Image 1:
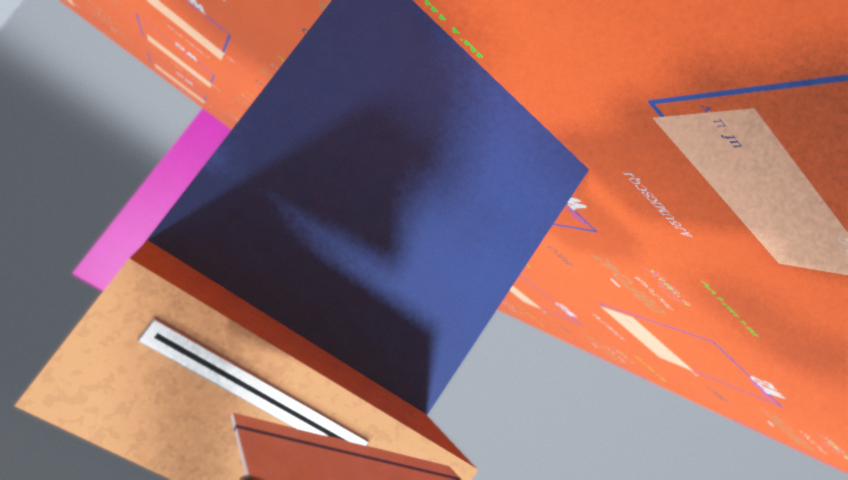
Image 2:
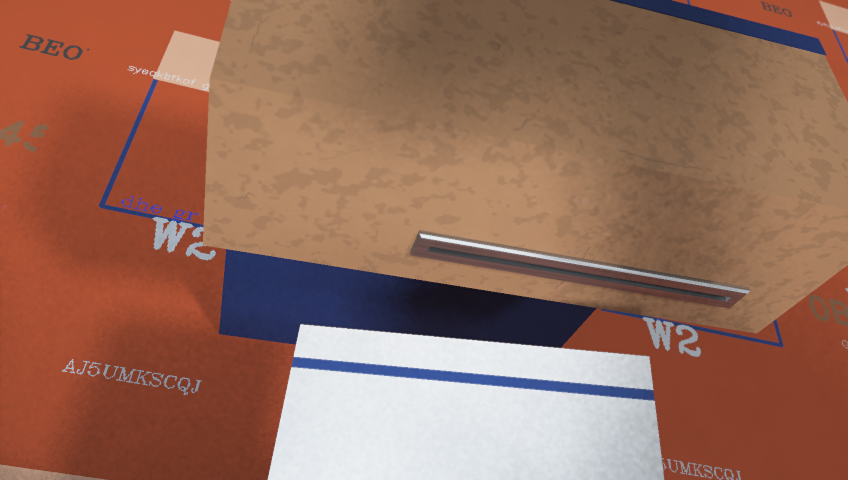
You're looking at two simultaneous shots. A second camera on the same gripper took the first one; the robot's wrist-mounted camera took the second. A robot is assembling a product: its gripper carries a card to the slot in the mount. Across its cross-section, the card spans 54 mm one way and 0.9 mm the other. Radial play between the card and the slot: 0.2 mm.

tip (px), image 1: [350, 443]
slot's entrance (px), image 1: [262, 395]
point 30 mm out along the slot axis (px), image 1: [277, 454]
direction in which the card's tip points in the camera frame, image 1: [-0.41, -0.13, 0.90]
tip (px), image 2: [474, 340]
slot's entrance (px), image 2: [585, 275]
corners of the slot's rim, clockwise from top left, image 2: [435, 247], [726, 296], [721, 300], [433, 252]
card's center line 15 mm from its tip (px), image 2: [470, 433]
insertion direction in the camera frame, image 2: [0.01, -0.80, 0.59]
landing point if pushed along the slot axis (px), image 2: [471, 269]
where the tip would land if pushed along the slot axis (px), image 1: [337, 419]

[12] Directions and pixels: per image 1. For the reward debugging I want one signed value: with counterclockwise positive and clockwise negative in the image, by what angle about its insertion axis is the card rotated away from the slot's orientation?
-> 13°

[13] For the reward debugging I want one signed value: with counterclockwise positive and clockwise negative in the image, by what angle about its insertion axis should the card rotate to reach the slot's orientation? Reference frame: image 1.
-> -13°

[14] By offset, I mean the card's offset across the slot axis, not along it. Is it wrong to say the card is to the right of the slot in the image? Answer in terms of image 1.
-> No

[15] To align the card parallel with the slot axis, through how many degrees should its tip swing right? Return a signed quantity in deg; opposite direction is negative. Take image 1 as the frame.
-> 3

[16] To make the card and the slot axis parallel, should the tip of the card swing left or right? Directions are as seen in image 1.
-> right

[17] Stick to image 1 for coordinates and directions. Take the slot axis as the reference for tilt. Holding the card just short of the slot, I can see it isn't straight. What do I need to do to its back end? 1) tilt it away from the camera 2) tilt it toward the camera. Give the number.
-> 2

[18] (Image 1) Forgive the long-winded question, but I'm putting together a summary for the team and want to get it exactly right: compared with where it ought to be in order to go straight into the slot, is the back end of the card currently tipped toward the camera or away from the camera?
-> Away

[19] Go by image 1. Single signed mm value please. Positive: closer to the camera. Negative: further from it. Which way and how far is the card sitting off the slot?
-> -14

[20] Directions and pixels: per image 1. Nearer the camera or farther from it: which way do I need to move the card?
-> Nearer the camera.

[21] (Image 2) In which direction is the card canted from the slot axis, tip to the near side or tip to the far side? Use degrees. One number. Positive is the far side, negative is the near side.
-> 1

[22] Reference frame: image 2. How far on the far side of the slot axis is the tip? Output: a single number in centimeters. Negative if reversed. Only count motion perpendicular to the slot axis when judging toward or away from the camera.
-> -0.4
